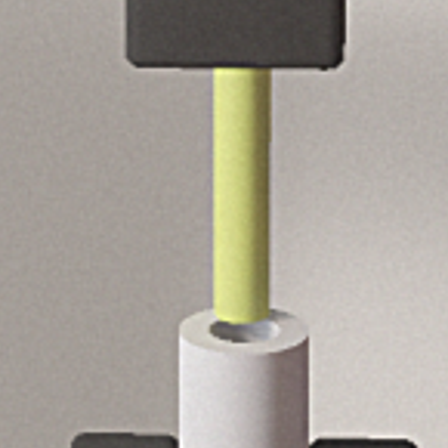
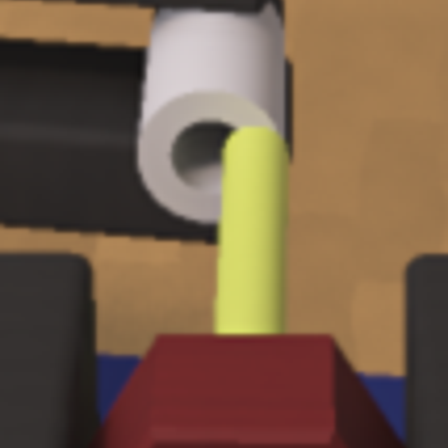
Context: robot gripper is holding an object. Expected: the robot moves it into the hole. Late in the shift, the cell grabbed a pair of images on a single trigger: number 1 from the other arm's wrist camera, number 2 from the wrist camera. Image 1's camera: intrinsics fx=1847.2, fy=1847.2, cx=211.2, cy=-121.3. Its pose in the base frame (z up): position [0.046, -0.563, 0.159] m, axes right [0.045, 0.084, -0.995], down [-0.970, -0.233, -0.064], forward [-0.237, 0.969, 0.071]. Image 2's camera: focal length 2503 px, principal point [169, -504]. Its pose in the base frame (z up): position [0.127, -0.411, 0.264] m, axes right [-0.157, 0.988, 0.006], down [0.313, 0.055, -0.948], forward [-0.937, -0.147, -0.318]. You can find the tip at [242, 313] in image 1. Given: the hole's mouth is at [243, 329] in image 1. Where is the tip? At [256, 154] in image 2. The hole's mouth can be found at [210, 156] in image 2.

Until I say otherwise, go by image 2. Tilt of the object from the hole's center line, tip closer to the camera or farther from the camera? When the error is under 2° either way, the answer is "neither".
neither

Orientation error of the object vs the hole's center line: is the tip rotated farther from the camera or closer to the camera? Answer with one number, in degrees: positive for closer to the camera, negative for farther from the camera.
0

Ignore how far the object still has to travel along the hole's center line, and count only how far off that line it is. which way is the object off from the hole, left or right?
right

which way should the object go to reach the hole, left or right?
left

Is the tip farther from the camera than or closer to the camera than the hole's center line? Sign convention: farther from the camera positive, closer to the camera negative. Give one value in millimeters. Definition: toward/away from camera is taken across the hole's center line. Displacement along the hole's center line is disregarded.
0
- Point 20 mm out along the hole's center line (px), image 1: [244, 79]
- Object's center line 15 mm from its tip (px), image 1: [242, 130]
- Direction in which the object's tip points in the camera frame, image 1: [0.00, 0.99, 0.13]
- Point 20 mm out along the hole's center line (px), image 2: [200, 324]
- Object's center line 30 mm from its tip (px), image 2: [248, 423]
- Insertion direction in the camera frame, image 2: [0.05, -0.27, 0.96]
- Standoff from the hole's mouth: 0 mm
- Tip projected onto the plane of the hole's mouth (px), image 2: [256, 153]
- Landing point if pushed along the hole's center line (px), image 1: [242, 314]
